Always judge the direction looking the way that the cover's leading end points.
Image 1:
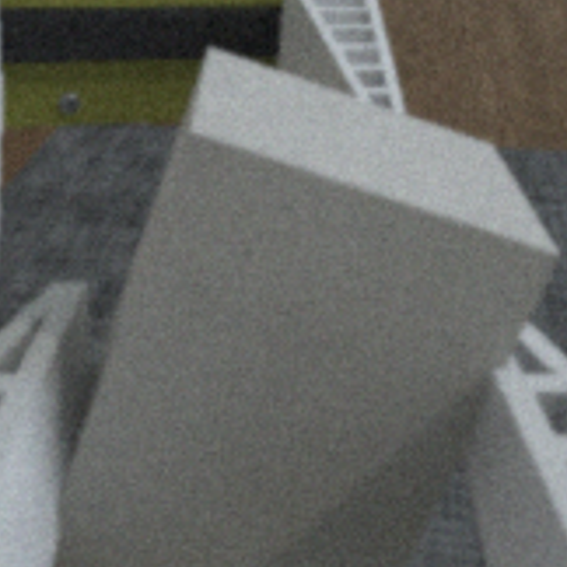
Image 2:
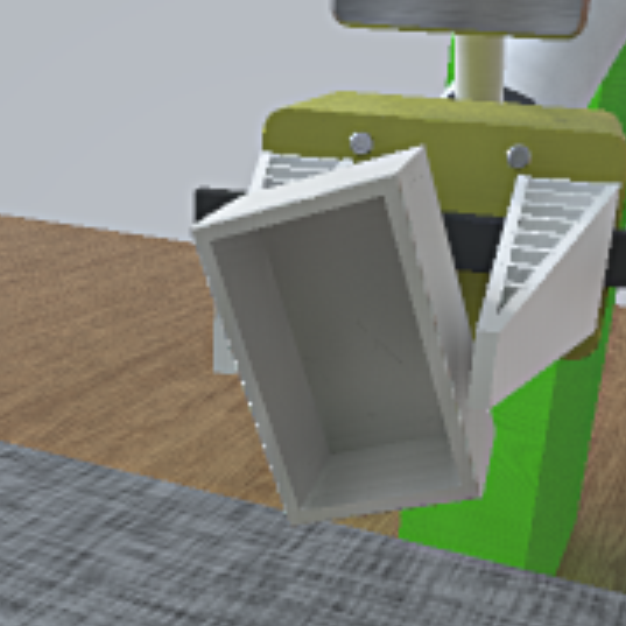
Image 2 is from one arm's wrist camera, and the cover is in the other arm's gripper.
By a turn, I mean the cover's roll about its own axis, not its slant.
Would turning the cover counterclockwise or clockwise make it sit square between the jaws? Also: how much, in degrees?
counterclockwise, 20 degrees

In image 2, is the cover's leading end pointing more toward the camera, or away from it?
toward
